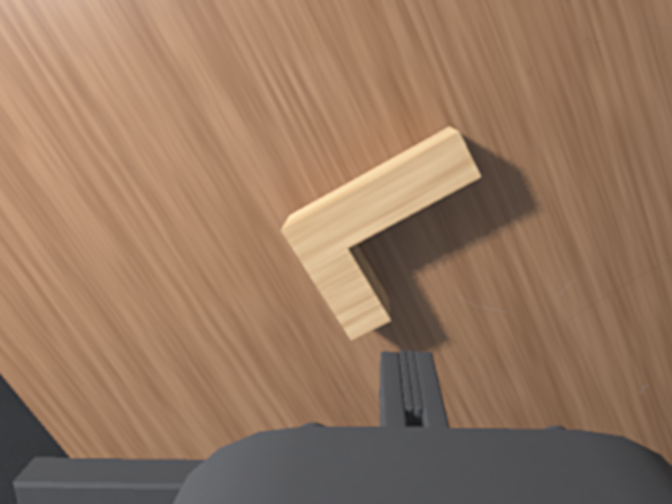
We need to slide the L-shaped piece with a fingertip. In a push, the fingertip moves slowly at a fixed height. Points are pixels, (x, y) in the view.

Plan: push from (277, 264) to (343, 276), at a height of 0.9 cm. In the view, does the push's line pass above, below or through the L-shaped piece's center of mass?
Below it

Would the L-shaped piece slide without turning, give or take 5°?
No
